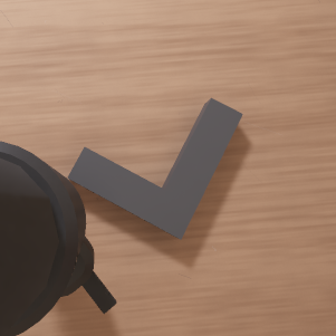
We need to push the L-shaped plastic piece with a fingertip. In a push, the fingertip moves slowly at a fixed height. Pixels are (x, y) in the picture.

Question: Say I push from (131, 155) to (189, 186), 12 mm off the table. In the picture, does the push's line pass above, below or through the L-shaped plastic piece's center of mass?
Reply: Through it

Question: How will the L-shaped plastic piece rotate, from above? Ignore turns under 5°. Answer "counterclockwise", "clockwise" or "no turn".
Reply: no turn
